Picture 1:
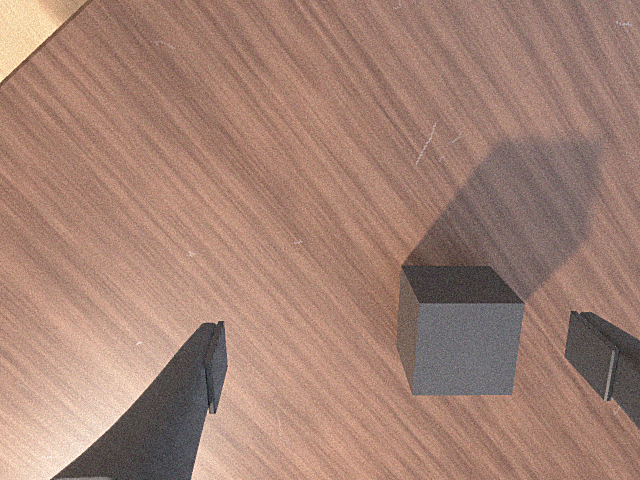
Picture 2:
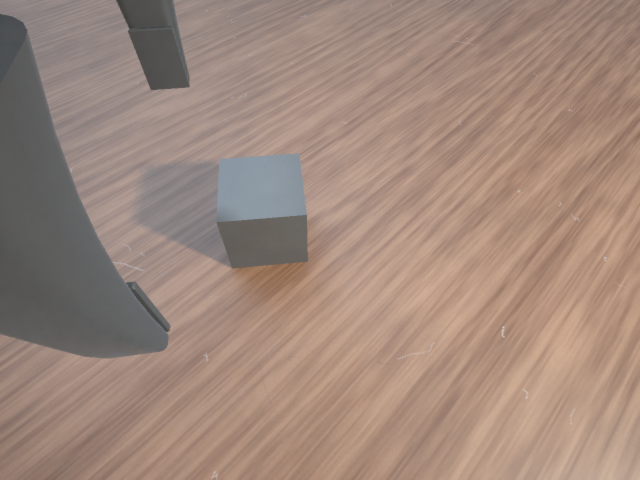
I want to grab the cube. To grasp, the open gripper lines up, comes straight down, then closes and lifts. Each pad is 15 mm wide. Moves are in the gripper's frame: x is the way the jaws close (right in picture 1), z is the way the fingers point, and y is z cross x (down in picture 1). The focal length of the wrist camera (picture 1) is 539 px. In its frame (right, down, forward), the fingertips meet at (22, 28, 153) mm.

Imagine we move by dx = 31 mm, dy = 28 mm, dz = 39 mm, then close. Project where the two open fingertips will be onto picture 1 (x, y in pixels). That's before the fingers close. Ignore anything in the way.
(331, 356) and (592, 348)

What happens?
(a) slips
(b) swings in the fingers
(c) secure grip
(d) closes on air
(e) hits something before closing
d

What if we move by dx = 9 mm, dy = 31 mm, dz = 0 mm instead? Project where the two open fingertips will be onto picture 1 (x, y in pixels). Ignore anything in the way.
(263, 434) and (582, 424)

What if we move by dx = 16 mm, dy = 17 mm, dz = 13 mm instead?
(286, 371) and (590, 361)
